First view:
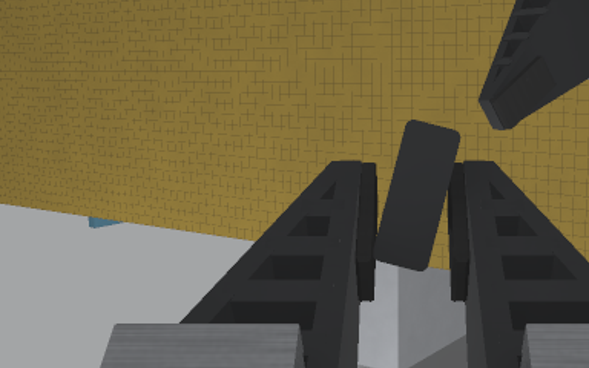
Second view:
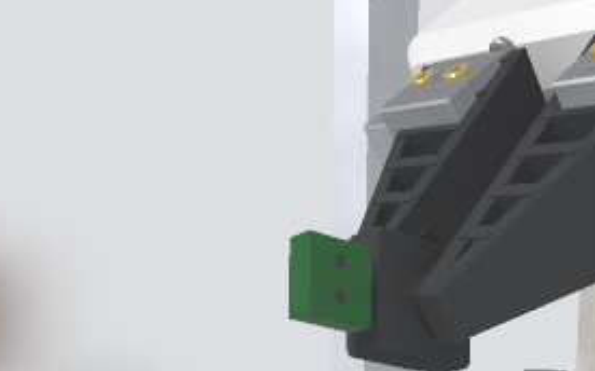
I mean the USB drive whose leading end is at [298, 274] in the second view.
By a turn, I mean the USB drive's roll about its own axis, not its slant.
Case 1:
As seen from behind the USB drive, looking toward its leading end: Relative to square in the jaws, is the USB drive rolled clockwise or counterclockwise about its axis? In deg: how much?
Clockwise, 14.4°

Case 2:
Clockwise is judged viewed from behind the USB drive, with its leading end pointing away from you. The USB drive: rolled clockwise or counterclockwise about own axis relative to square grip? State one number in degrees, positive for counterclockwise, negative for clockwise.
-14.4

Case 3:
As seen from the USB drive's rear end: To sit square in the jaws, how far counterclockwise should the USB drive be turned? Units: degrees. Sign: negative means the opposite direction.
14.4
